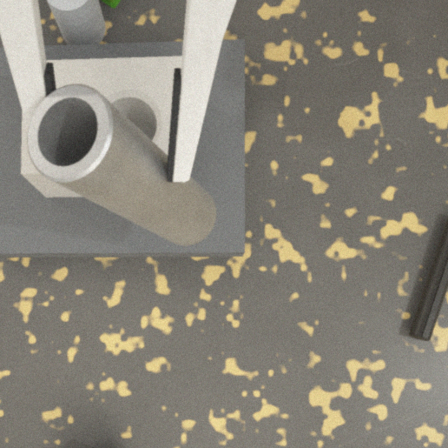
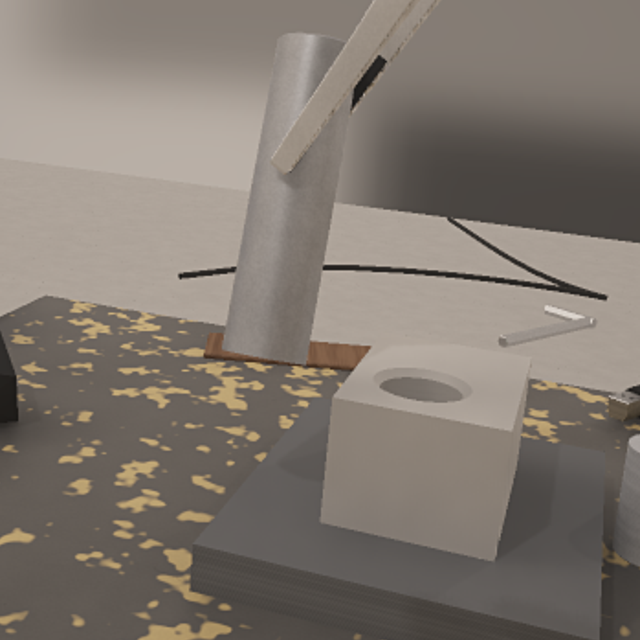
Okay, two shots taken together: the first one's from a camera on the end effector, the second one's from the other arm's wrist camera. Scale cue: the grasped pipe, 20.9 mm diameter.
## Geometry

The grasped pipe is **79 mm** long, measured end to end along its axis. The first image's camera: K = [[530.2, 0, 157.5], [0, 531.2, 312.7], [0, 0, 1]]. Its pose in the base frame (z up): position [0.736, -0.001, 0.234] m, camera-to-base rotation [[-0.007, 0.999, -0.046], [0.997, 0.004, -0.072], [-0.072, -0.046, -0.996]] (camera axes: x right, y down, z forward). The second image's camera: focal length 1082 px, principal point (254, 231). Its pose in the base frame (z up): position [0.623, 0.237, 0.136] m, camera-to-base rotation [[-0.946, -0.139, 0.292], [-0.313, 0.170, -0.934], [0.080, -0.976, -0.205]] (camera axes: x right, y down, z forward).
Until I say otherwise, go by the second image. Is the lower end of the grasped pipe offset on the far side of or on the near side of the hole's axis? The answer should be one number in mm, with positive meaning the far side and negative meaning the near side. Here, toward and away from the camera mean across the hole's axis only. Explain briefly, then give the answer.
The second image: lower end at (263, 357), hole at (422, 384)
The first image: lower end at (187, 215), hole at (127, 123)
Let g be the gap along the axis, d the offset away from the second image's camera, and s the offset to the right in the second image
s ≈ -39.8 mm
In the second image it looks 1.3 mm out along the axis: 0.95 g + 0.32 d + 0.02 s = 1.3
In the first image it looks 9.9 mm across the axis (right is positive): -0.99 d + 0.11 s = 9.9
Solving: g = 7.1 mm, d = -14.4 mm
So: -14.4

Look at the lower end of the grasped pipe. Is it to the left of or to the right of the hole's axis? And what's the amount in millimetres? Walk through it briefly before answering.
Lower end at (263, 357), hole at (422, 384)
Gap along the axis ≈ 7.2 mm
Pushed straight in, it lands at (261, 385)
Its miss has a component of 160.0 px left
Scale that way ≈ 4.02 px/mm
Offset = 160.0 / 4.02 = 39.8 mm
So: 39.8 mm left

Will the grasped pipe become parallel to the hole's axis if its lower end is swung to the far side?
yes
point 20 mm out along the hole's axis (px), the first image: (119, 98)
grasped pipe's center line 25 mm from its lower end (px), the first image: (160, 197)
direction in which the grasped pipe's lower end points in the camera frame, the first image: [0.37, 0.05, 0.93]
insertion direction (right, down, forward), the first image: [0.07, 0.05, 1.00]
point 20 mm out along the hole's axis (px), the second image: (431, 308)
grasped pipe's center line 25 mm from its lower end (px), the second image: (281, 256)
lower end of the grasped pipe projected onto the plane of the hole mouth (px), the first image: (187, 220)

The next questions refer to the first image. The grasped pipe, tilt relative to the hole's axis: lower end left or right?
right
